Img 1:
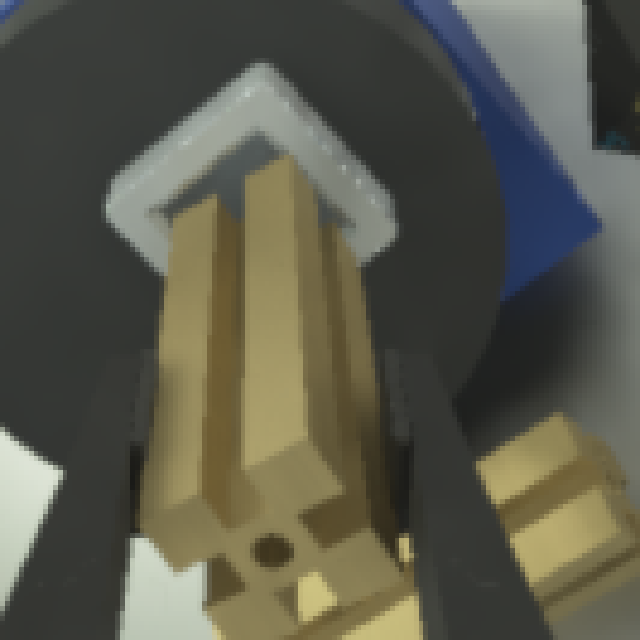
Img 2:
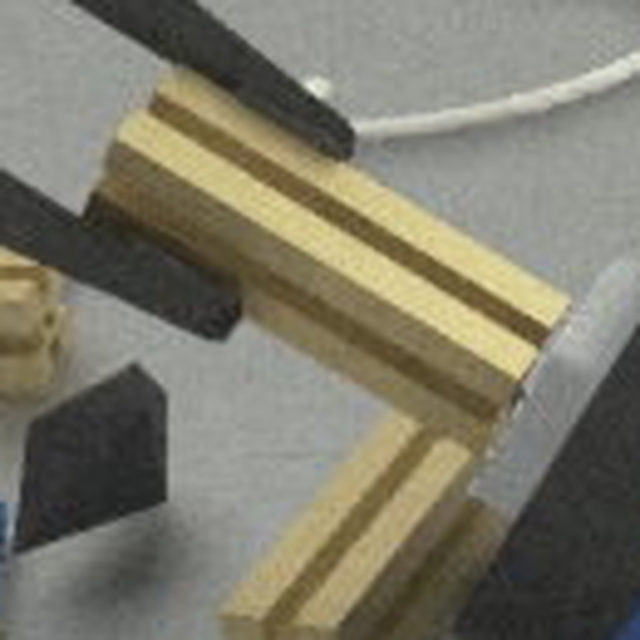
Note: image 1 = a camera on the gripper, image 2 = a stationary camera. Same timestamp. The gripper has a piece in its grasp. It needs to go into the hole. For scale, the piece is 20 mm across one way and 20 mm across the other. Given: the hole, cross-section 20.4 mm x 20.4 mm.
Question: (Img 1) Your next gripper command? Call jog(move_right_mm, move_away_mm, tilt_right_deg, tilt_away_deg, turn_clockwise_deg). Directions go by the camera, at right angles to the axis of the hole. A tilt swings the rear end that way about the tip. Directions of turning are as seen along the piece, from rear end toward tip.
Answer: jog(-2.1, -1.5, 0, 0, -9)

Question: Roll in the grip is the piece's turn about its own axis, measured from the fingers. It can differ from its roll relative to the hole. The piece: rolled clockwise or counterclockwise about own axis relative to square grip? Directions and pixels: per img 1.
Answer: Counterclockwise

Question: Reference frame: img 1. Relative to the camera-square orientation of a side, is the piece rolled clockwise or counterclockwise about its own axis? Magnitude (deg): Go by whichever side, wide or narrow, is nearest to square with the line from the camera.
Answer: 30 degrees counterclockwise

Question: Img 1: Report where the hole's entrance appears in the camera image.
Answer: (252, 222)

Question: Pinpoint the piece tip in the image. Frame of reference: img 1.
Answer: (266, 238)

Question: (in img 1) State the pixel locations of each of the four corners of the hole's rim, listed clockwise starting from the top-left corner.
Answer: (156, 215), (259, 133), (347, 229), (244, 306)

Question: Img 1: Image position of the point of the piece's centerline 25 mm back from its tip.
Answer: (268, 325)

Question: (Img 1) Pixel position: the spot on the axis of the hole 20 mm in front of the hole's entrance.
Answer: (251, 288)

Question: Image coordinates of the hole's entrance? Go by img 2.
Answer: (543, 371)

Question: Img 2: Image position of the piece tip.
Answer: (523, 377)

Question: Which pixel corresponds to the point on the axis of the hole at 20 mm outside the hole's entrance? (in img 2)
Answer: (431, 303)

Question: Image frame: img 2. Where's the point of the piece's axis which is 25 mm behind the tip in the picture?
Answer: (382, 293)

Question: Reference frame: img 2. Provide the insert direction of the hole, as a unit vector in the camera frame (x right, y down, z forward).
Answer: [0.84, 0.53, 0.12]

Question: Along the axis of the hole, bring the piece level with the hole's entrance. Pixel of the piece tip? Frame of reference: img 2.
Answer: (535, 385)

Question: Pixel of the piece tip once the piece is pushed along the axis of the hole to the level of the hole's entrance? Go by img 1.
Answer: (266, 231)
